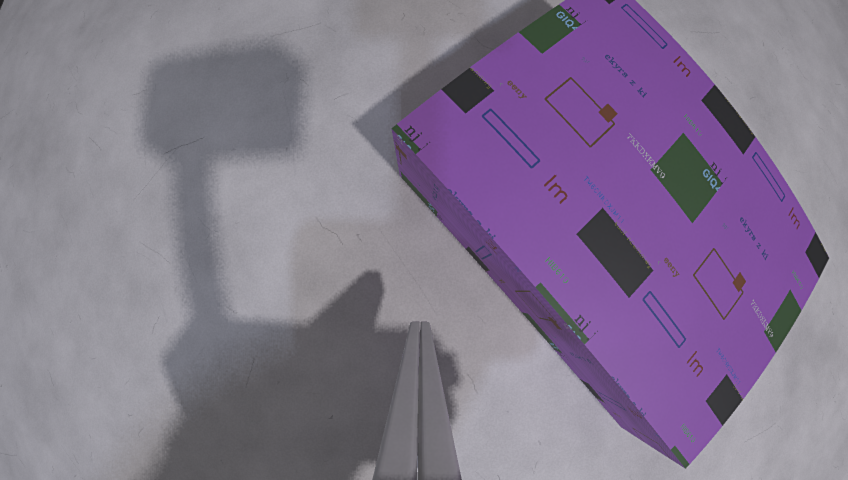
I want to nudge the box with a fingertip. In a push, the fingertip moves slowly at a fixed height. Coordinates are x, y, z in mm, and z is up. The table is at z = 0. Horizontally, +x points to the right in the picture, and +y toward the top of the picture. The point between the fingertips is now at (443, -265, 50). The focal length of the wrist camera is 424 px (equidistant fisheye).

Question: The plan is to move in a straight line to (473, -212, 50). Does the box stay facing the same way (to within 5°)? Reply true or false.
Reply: false

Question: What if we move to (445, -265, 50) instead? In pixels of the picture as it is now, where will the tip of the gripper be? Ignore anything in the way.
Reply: (424, 328)
